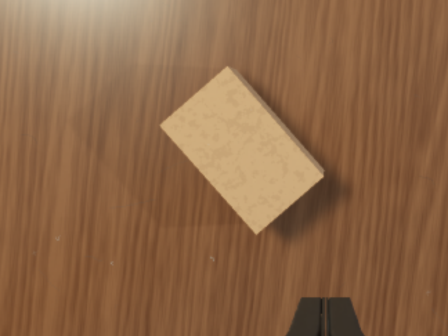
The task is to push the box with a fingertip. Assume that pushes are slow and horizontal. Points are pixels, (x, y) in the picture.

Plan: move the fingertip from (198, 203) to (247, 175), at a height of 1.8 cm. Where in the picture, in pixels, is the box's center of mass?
(245, 148)

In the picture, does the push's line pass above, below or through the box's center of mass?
Below it

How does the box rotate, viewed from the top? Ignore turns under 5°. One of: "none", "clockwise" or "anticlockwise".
anticlockwise
